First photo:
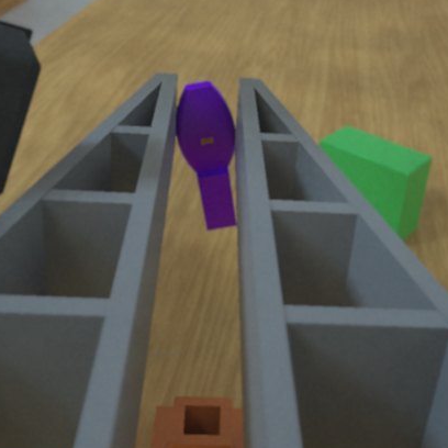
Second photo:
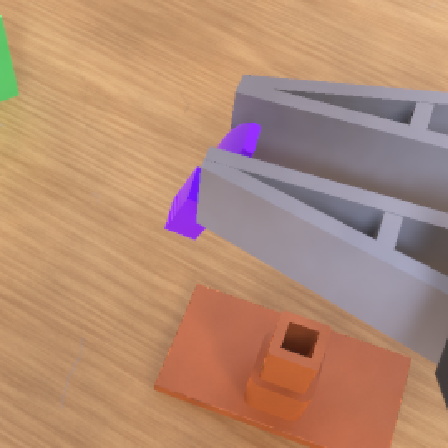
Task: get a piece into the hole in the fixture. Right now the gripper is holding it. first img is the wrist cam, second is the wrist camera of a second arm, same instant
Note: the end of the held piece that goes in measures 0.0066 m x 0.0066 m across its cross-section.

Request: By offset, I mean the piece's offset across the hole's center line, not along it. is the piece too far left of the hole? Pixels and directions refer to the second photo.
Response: yes

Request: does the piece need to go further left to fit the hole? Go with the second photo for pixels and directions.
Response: no

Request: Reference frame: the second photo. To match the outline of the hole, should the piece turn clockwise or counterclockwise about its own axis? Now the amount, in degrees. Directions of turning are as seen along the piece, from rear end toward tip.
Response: Clockwise, 7°

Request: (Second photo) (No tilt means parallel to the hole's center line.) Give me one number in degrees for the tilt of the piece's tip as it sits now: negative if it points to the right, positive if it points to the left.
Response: +16°

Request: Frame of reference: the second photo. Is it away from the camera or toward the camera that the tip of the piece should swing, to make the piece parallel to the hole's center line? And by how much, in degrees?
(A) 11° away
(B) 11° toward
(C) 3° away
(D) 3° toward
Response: B

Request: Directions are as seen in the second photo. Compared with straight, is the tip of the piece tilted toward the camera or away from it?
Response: The tip is tilted 11° away from the camera.

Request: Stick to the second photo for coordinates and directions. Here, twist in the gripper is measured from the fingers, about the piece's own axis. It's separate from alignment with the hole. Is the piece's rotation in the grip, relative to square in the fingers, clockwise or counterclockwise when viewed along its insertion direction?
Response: Counterclockwise

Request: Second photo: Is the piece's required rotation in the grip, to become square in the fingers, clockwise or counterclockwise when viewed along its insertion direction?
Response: Clockwise

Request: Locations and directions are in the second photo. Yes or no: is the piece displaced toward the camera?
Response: No

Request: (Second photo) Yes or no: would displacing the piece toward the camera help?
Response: Yes

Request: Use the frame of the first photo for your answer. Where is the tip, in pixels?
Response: (220, 217)

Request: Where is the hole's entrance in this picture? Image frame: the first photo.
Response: (202, 419)

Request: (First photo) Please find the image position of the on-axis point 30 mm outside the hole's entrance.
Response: (209, 302)

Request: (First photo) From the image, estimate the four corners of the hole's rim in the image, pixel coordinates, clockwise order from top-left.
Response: (185, 405), (220, 406), (220, 435), (183, 434)

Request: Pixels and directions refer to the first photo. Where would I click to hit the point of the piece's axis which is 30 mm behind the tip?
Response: (203, 117)

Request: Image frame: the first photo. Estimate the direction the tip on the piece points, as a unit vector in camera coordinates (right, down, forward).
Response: [0.08, 0.70, 0.71]

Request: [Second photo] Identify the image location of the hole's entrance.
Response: (300, 339)

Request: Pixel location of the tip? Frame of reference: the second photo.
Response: (183, 220)

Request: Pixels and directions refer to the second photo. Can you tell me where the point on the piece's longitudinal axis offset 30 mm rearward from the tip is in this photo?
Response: (234, 159)

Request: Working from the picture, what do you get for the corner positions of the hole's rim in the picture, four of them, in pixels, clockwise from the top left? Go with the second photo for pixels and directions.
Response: (289, 321), (319, 331), (311, 358), (280, 348)

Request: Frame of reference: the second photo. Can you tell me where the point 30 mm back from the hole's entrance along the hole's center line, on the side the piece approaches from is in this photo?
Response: (330, 274)

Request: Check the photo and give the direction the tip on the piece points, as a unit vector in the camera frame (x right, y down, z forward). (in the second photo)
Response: [-0.27, 0.20, 0.94]

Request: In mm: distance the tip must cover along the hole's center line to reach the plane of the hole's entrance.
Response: 28.6 mm

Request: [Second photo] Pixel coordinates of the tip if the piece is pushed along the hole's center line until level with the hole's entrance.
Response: (177, 289)

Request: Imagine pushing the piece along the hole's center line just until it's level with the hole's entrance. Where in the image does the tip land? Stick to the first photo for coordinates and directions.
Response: (213, 317)
